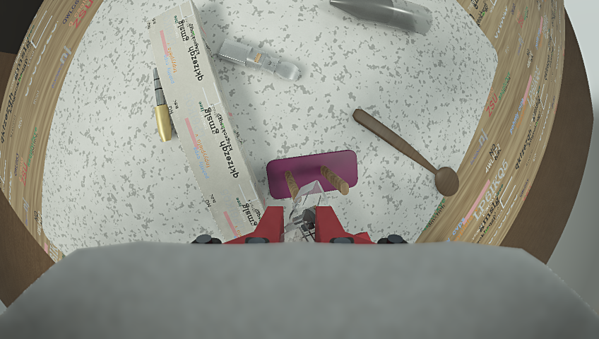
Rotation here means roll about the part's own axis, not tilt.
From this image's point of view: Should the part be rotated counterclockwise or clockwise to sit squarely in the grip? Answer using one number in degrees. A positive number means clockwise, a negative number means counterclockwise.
29
